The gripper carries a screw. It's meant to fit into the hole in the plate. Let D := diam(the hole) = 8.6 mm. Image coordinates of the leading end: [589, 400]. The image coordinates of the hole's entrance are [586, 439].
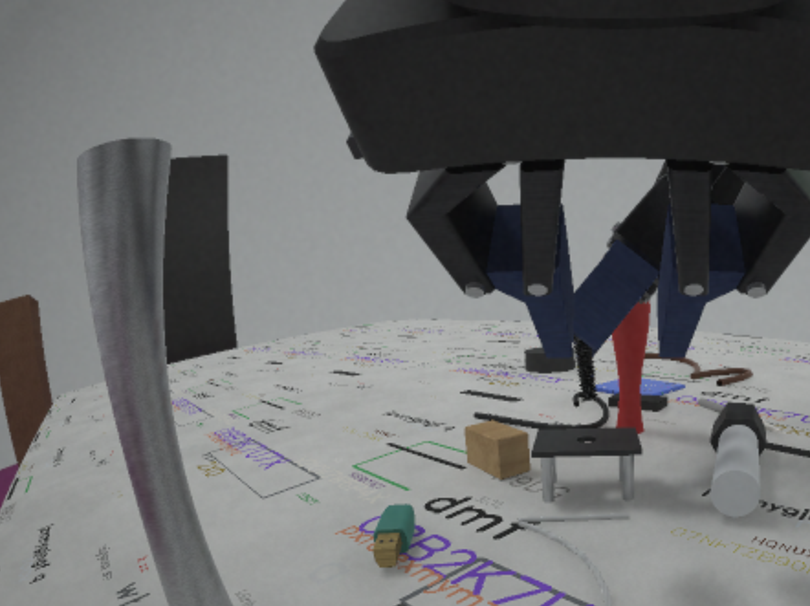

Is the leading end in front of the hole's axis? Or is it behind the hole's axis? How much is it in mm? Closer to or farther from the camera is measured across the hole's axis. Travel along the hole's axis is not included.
Can't tell exactly from this view: somewhere between 5 mm in front and 7 mm behind. I'd look again from closer, or from another side.
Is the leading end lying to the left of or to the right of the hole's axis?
Right
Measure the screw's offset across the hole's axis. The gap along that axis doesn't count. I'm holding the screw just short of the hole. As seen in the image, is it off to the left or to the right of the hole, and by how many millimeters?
To the right, 2 mm
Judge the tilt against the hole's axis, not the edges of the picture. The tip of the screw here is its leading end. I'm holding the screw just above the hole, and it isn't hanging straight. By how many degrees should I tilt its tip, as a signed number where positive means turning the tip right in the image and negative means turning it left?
-6.2°
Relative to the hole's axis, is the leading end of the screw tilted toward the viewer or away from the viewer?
Toward
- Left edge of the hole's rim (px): [576, 439]
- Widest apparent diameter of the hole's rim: 20 px
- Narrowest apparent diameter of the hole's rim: 6 px
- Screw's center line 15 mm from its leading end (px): [585, 365]
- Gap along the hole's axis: 17 mm
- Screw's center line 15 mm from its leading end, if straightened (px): [589, 365]
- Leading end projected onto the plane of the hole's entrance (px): [590, 438]
